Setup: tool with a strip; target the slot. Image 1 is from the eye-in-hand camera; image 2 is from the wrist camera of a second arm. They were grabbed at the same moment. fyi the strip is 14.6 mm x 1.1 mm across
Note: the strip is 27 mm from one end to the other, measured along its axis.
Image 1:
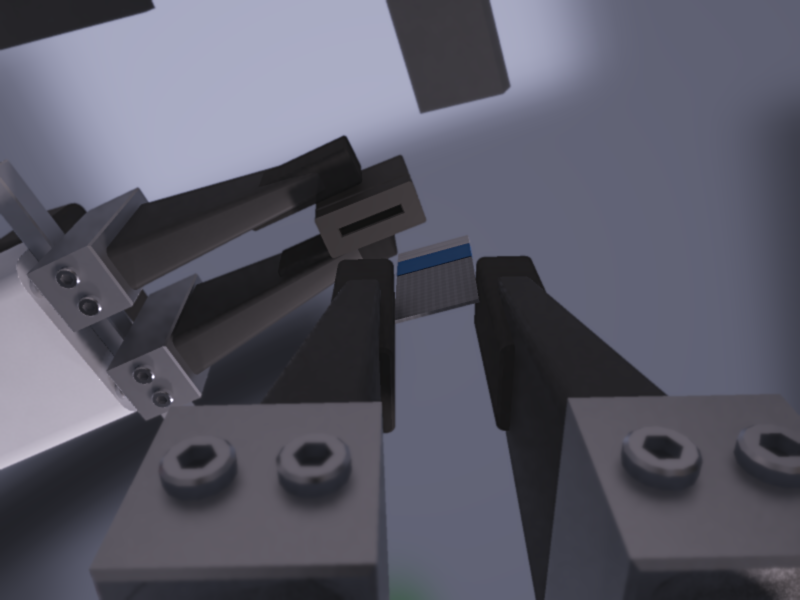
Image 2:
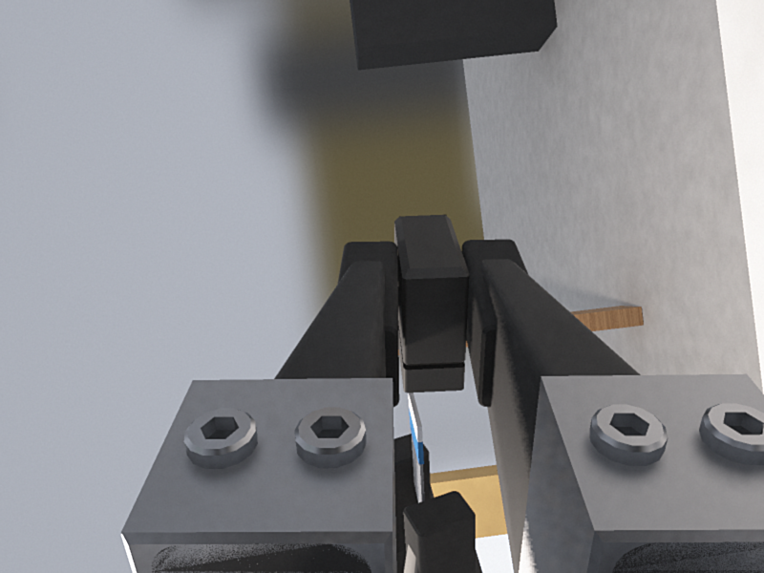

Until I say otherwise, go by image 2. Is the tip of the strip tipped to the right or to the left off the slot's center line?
left

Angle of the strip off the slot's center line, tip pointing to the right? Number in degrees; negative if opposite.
-2.7

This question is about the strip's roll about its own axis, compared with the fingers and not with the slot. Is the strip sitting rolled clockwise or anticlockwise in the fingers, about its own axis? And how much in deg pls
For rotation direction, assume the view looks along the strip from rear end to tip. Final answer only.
16.2° anticlockwise

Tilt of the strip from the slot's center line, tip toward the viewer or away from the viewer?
away

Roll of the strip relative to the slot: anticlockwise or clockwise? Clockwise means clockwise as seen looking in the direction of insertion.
clockwise

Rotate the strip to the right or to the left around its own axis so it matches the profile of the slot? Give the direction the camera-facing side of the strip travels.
left

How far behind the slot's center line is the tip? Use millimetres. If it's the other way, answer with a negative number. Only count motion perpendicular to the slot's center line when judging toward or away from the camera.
11.4

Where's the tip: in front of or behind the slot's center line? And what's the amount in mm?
11.4 mm behind
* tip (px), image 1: (433, 246)
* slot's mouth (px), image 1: (370, 220)
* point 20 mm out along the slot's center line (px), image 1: (376, 255)
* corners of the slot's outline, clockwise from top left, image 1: (338, 229), (400, 204), (403, 212), (342, 236)
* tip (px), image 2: (414, 408)
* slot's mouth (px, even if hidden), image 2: (427, 352)
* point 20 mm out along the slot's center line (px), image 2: (426, 431)
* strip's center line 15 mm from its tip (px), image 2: (417, 462)
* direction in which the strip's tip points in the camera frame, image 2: [-0.06, -0.92, -0.38]
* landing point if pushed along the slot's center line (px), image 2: (414, 320)
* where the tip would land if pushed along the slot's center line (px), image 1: (419, 207)
